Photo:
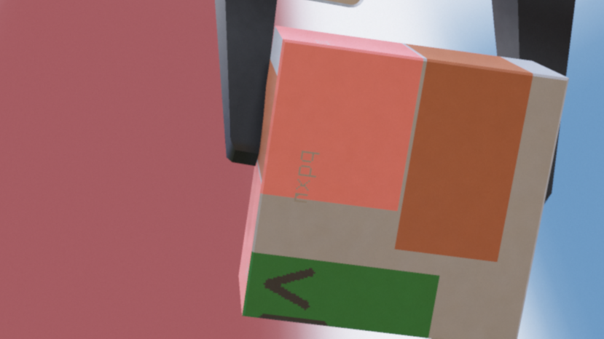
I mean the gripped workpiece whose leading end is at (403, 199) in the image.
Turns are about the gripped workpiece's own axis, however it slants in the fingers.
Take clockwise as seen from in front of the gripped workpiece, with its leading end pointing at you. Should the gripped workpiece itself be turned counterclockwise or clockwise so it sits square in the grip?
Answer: clockwise

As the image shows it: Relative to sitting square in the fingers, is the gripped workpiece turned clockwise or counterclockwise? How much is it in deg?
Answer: counterclockwise, 2 deg
